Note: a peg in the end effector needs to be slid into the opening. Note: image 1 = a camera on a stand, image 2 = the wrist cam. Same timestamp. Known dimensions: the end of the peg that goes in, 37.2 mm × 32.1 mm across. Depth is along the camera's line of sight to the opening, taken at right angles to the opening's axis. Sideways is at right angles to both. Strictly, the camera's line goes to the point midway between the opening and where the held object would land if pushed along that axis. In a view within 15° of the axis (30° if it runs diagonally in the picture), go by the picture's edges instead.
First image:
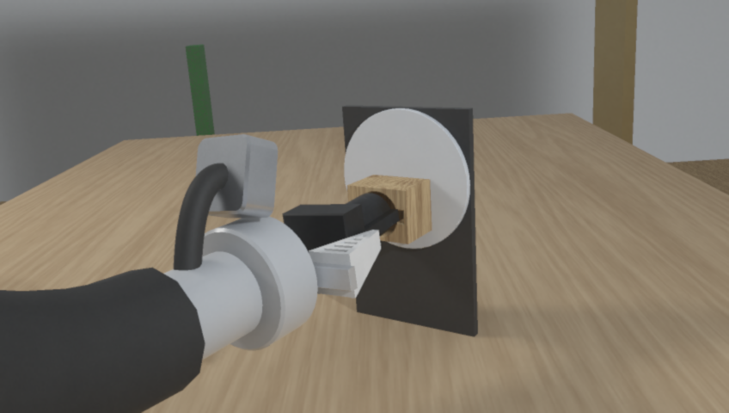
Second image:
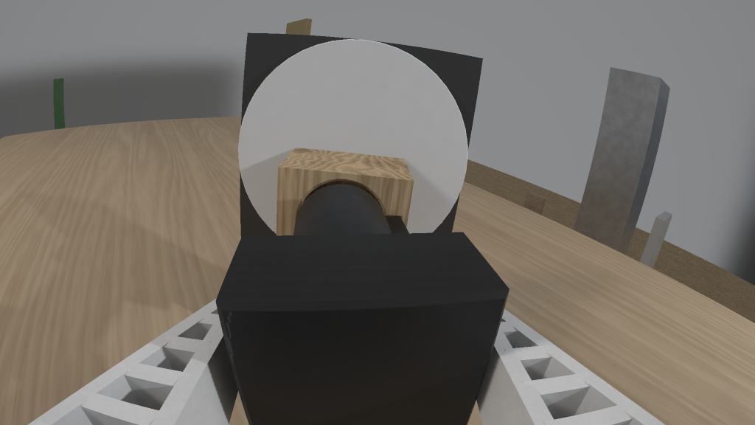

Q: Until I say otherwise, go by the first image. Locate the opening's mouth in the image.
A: (377, 214)
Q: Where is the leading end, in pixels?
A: (372, 214)
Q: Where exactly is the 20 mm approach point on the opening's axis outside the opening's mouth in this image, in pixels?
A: (361, 221)
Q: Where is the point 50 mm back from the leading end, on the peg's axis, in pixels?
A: (338, 235)
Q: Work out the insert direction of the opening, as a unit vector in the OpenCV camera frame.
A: [0.55, -0.25, 0.80]
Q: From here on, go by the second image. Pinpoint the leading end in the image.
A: (340, 226)
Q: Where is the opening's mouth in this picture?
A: (341, 223)
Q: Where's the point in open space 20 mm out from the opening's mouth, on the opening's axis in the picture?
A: (337, 247)
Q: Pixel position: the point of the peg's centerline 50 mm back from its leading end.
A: (352, 312)
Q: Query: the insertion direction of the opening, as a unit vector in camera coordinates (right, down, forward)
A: [-0.03, -0.36, 0.93]
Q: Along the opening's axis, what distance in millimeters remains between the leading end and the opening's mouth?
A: 6.3 mm
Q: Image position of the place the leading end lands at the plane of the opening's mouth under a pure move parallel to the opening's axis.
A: (341, 219)
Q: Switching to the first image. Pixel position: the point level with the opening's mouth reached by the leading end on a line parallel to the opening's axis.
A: (376, 212)
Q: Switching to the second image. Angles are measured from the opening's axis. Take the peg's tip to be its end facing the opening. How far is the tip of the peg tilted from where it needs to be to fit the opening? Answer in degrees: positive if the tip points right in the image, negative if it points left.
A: -7°
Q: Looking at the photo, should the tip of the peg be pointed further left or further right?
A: It should be pointed further right.
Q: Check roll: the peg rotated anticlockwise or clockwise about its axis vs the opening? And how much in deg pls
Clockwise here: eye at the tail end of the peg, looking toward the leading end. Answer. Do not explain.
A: anticlockwise, 4°
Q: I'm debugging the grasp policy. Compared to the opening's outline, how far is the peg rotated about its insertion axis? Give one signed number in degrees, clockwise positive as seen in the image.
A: -4°
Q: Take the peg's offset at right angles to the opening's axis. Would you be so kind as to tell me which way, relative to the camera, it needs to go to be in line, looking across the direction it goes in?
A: Away from the camera
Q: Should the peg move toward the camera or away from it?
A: away
